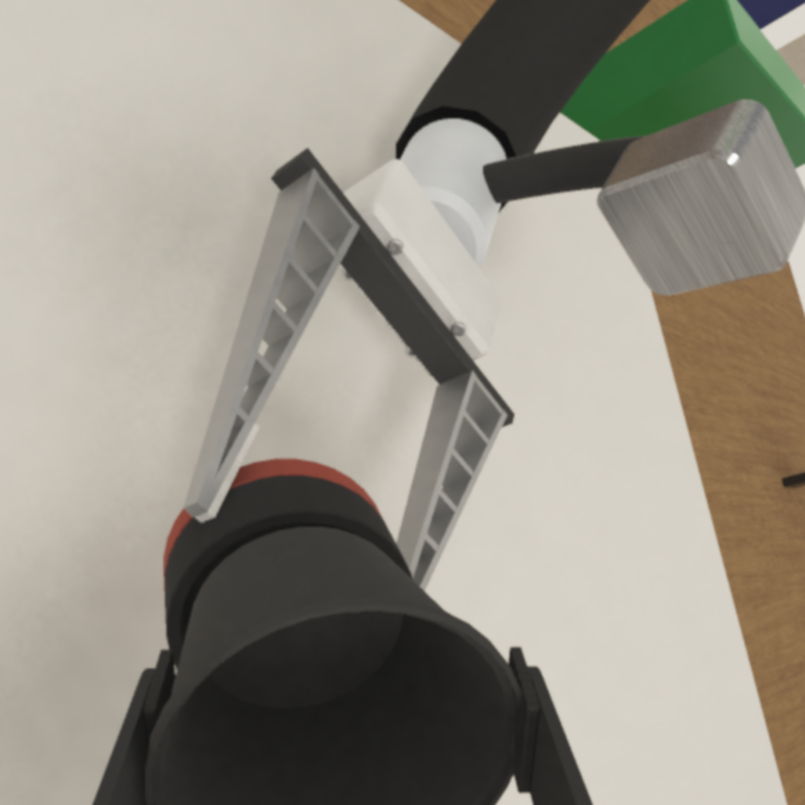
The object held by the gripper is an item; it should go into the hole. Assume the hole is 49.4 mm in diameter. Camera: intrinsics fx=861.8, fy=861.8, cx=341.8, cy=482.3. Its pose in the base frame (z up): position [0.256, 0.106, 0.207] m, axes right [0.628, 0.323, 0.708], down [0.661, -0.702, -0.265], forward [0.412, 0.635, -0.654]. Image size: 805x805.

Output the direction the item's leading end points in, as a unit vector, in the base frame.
[-0.07, 0.79, -0.60]
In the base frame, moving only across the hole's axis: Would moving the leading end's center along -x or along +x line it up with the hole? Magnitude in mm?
+x, 5.9 mm
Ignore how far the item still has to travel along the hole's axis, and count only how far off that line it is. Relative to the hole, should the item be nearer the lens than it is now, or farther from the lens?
Farther
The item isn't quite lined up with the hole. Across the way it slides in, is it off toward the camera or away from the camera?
toward
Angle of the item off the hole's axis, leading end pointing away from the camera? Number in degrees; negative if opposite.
-1
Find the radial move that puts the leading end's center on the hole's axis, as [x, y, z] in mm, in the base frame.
[5.9, -2.4, -3.7]
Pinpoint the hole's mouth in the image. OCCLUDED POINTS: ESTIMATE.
x=295, y=622
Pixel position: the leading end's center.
x=300, y=622
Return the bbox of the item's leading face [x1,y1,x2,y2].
[190, 527, 406, 708]
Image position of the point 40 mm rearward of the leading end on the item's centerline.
x=343, y=766
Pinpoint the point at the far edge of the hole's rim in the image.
x=318, y=706
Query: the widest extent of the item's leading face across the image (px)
220 px
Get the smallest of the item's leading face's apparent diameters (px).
176 px
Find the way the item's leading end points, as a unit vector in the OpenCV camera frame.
[-0.21, -0.44, 0.87]
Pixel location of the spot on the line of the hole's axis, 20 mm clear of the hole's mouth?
x=311, y=681
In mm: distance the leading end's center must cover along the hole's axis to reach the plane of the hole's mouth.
10.5 mm
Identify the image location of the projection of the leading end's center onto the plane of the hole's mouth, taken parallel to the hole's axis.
x=292, y=594
